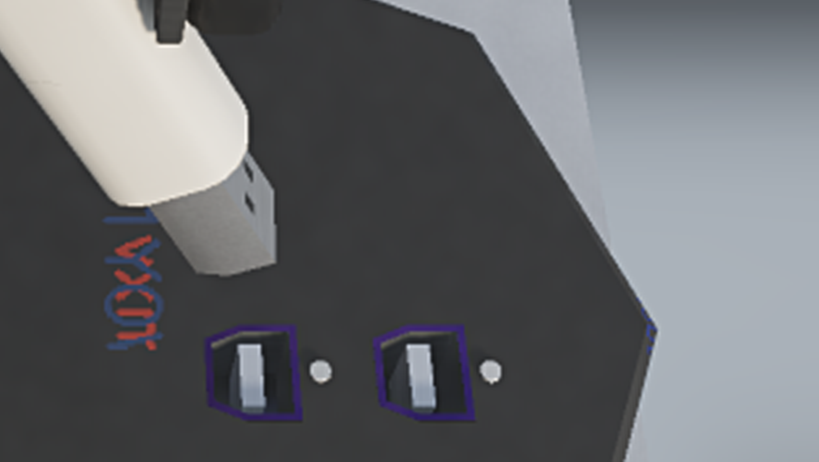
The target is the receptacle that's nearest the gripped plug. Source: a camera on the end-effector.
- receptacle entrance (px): (252, 372)
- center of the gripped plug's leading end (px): (236, 238)
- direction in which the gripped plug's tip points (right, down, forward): [0.47, 0.66, 0.59]
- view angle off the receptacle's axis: 21°
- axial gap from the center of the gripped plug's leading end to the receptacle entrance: 27 mm
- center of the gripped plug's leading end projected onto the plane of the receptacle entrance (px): (211, 351)
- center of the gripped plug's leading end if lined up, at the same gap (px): (284, 260)
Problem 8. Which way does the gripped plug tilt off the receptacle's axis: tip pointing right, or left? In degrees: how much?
31° right
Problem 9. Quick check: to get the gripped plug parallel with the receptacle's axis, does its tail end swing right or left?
right
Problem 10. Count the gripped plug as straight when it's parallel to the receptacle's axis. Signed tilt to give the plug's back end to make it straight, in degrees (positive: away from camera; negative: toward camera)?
-8°
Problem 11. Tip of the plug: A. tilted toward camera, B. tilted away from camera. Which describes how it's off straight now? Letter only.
A
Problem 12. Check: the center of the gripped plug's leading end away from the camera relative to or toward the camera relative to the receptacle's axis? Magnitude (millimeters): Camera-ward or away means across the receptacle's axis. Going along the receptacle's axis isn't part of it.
1 mm away
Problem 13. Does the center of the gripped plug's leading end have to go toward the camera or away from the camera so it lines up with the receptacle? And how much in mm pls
1 mm toward
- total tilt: 32°
